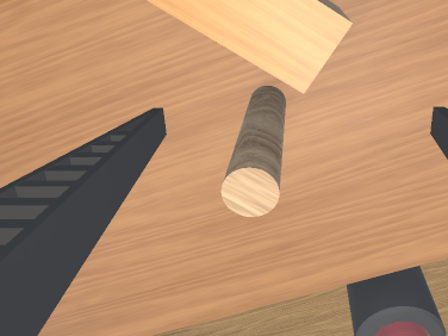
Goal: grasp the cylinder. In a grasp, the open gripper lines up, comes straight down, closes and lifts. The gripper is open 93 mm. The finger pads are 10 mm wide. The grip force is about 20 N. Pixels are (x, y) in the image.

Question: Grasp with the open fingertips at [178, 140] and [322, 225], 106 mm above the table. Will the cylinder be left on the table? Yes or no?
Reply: No
